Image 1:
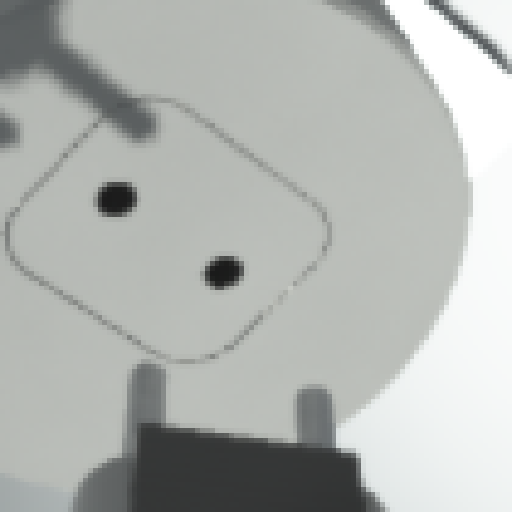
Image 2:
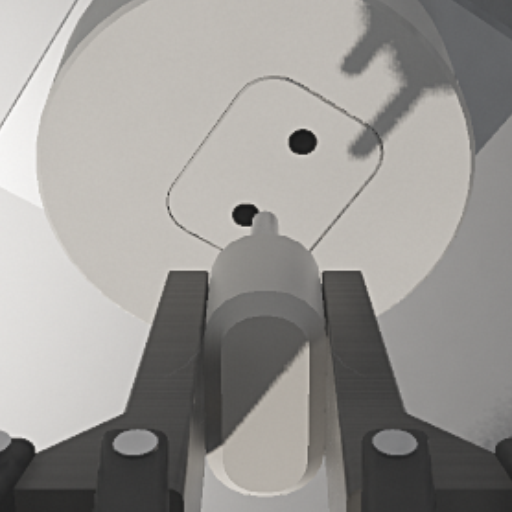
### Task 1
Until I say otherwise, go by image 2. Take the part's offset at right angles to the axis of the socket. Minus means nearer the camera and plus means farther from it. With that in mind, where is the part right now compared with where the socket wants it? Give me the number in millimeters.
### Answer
+3.6 mm
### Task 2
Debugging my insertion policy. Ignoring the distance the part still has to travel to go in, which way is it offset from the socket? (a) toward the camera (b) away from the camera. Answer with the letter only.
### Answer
b
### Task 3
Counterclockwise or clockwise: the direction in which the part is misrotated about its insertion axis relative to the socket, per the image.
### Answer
counterclockwise
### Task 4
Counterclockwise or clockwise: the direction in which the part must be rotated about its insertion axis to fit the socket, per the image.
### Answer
clockwise
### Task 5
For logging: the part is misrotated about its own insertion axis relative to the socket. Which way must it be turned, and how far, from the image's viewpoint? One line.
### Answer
clockwise 34 degrees
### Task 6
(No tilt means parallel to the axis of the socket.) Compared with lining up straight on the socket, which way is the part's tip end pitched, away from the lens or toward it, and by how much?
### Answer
Away from the lens, 10°
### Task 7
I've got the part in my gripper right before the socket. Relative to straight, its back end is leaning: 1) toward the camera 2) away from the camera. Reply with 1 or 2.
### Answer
1
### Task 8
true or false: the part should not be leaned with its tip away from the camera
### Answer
true
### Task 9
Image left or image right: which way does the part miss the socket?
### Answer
Image left
